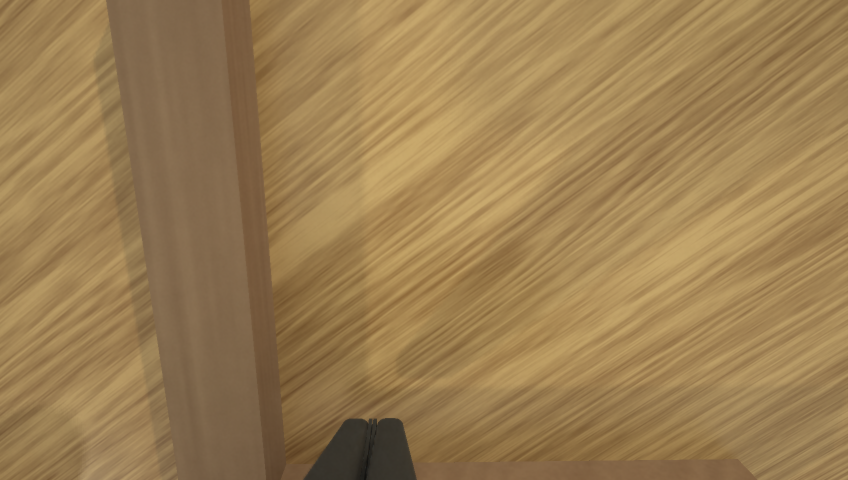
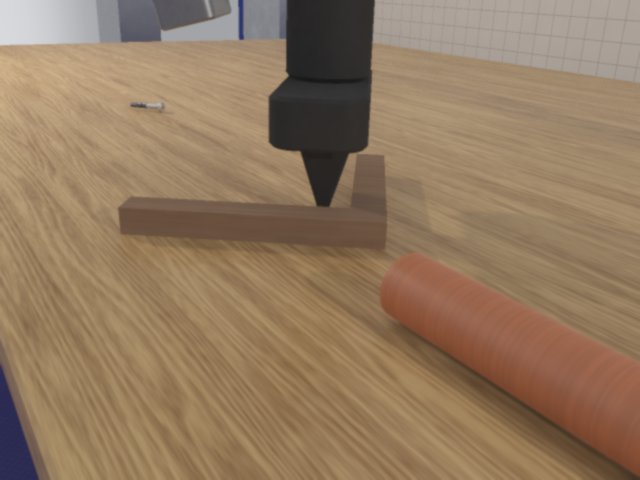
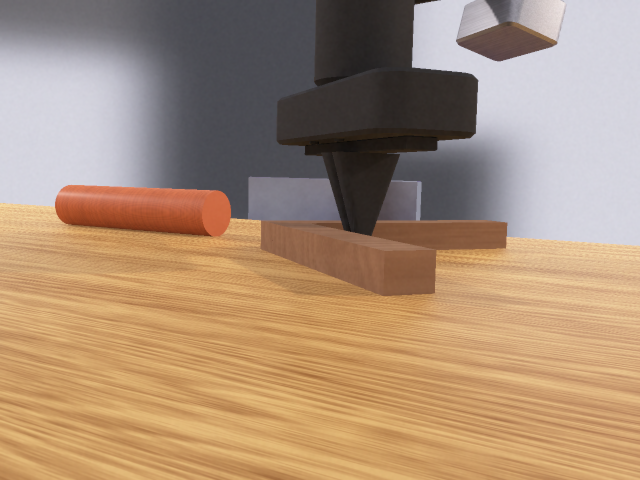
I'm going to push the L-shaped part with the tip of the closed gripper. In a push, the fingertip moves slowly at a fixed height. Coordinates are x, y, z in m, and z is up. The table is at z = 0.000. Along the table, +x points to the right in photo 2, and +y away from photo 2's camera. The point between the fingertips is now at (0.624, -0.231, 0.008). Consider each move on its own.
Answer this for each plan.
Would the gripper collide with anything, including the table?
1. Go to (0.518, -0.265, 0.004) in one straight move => Yes
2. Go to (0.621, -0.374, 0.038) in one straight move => Yes
